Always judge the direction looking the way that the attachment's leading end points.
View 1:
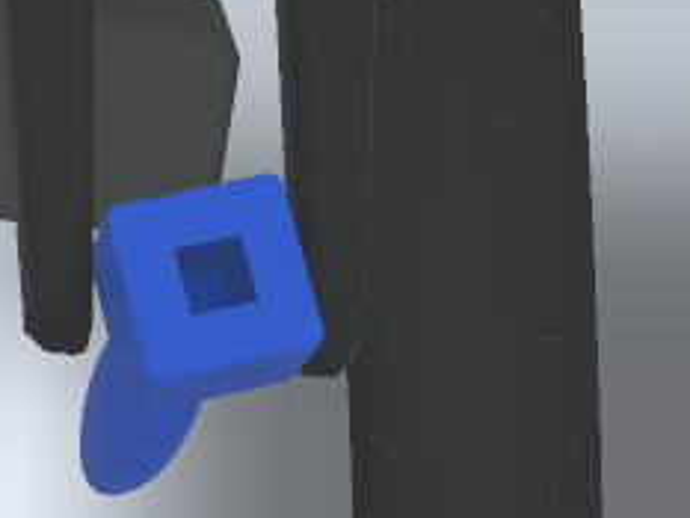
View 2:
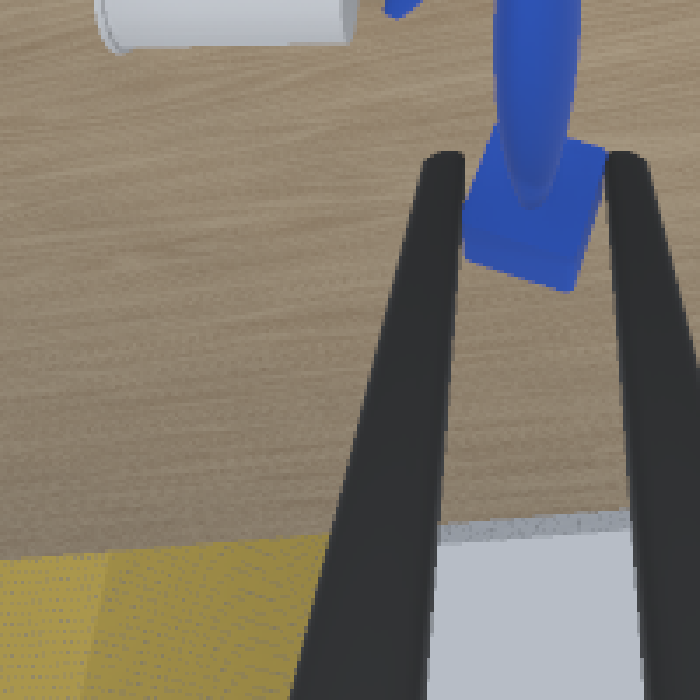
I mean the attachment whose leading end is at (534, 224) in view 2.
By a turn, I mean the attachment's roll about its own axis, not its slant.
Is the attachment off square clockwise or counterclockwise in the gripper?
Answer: Clockwise
